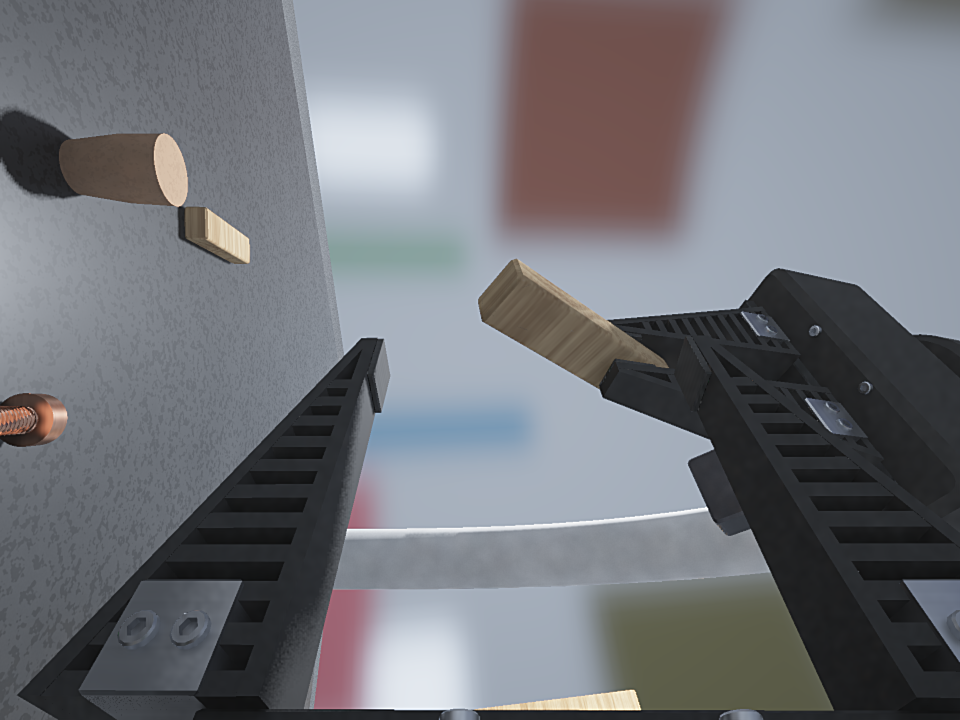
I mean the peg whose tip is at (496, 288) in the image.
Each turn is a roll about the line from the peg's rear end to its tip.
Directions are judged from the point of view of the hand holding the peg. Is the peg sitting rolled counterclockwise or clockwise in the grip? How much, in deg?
5 degrees clockwise
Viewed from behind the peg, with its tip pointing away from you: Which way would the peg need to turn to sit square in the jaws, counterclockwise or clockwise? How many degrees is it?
5 degrees counterclockwise
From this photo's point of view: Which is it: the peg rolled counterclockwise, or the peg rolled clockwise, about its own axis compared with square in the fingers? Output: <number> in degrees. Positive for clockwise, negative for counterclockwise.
-5
